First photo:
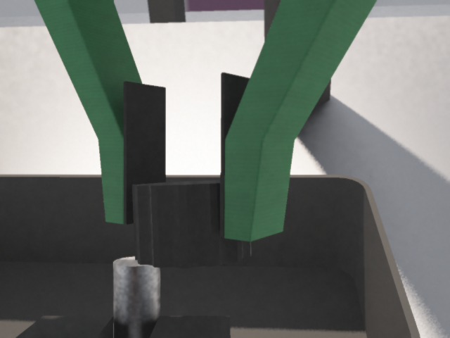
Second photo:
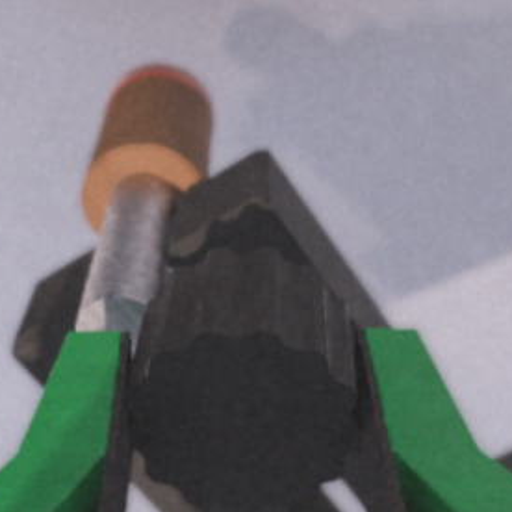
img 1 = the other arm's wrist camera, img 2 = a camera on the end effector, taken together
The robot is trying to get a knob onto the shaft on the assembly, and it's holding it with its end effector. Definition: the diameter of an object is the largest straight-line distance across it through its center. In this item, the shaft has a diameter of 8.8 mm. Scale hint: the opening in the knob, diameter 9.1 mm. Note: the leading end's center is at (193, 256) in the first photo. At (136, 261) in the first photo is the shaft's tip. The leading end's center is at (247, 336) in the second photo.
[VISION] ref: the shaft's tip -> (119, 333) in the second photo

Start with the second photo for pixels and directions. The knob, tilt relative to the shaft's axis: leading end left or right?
right
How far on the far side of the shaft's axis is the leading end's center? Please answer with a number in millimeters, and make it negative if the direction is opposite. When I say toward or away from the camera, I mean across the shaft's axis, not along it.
-2
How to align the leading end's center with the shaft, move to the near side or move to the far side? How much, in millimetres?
2 mm to the far side
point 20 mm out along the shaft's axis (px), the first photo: (136, 155)
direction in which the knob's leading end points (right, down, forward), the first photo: [0.04, 1.00, 0.01]
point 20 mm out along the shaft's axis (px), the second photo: (92, 478)
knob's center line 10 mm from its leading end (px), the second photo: (243, 403)
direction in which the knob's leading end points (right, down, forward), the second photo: [0.04, -0.49, 0.87]
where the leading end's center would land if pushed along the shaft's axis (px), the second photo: (247, 323)
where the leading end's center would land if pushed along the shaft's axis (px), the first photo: (193, 268)
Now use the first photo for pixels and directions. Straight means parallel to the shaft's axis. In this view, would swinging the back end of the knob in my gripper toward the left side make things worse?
Yes
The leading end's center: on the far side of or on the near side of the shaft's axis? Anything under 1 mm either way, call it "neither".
near side
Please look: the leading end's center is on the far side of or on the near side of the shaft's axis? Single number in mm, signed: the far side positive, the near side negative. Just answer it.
-7
